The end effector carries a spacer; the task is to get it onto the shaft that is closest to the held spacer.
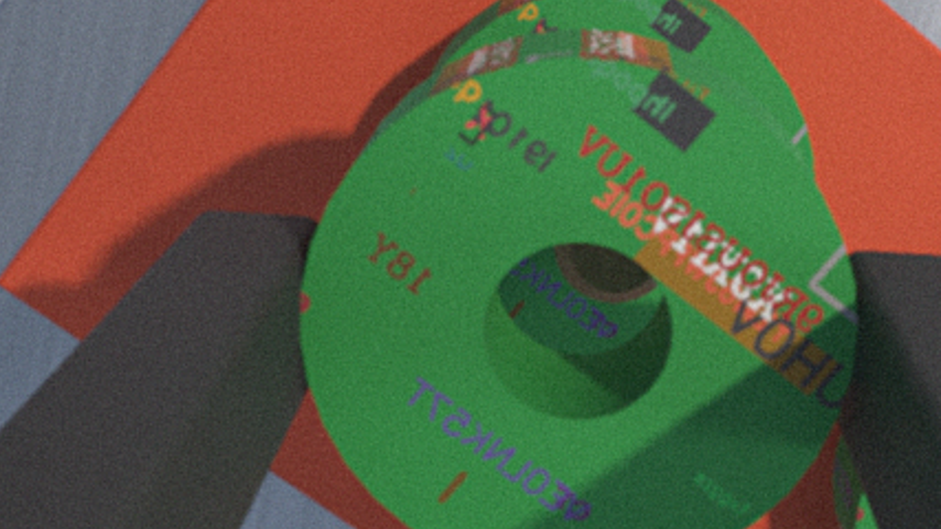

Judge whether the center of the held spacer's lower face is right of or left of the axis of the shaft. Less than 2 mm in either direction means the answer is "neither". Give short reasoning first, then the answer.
Leading end at [580, 275], shaft at [616, 250]
Gap along the axis ≈ 9.3 mm
Pushed straight on, it lands at [578, 245]
Its miss has a component of 37.2 px left
Scale that way ≈ 9.28 px/mm
Offset = 37.2 / 9.28 = 4.0 mm
Final answer: left
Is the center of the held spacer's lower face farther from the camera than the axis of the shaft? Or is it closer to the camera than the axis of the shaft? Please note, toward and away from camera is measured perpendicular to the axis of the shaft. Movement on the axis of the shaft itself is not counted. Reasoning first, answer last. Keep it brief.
Leading end at [580, 275], shaft at [616, 250]
Gap along the axis ≈ 9.3 mm
Pushed straight on, it lands at [578, 245]
Its miss has a component of 8.9 px closer to the camera
Scale that way ≈ 8.79 px/mm
Offset = 8.9 / 8.79 = 1.0 mm
Final answer: closer
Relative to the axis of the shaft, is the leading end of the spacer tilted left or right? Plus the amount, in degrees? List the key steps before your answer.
Leading end at [580, 275]
10 mm back along its center line: [579, 309]
If it were straight, that would be at [582, 311]
The difference has a component of 3.5 px left
At about 10.53 px/mm, that's 3.5 / 10.53 = 0.3 mm
Its back end leans asin(0.3 / 10) = 2° that way, so its leading end points right
Final answer: right, 2 degrees
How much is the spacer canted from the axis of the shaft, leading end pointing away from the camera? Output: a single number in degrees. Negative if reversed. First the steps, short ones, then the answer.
Leading end at [580, 275]
10 mm back along its center line: [579, 309]
If it were straight, that would be at [582, 311]
The difference has a component of 2.2 px closer to the camera
At about 9.86 px/mm, that's 2.2 / 9.86 = 0.2 mm
Its back end leans asin(0.2 / 10) = 1° that way, so its leading end points farther from the camera
Final answer: 1
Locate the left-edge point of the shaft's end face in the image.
[571, 255]
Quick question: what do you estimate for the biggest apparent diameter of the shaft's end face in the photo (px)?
90 px
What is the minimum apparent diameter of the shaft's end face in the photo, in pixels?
85 px
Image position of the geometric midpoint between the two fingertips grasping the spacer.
[578, 310]
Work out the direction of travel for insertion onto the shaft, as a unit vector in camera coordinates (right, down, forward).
[-0.03, -0.27, 0.96]
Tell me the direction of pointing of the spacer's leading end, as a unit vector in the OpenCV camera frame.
[0.01, -0.25, 0.97]
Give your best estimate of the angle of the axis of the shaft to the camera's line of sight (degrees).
19 degrees
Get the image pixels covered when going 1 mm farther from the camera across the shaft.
8.8
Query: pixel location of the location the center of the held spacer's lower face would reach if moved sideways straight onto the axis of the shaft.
[620, 280]
